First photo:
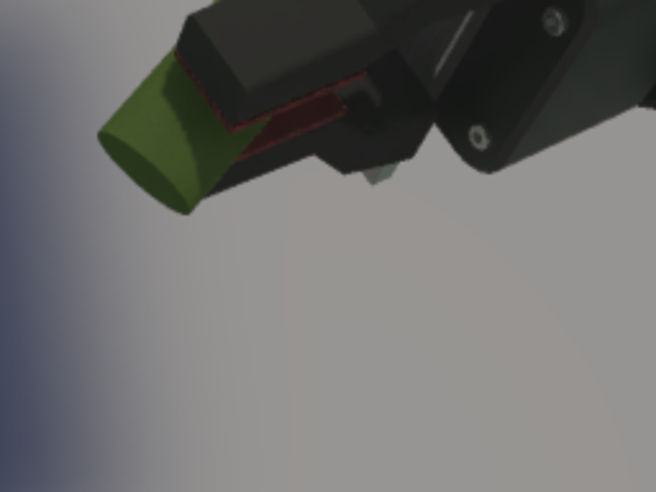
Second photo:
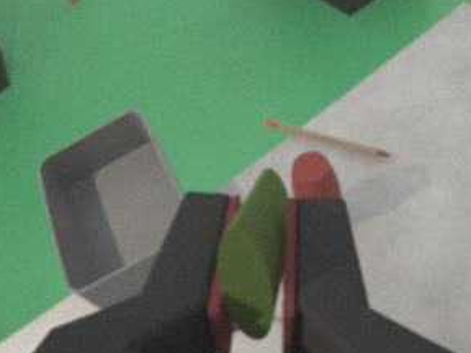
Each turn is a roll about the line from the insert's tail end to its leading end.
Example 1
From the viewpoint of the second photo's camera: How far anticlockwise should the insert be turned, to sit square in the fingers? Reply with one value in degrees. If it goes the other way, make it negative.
-11
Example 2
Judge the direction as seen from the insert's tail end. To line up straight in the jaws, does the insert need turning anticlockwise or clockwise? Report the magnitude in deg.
clockwise, 11 degrees
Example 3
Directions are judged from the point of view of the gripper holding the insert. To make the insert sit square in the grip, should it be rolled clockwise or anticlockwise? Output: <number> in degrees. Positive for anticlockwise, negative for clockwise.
-11
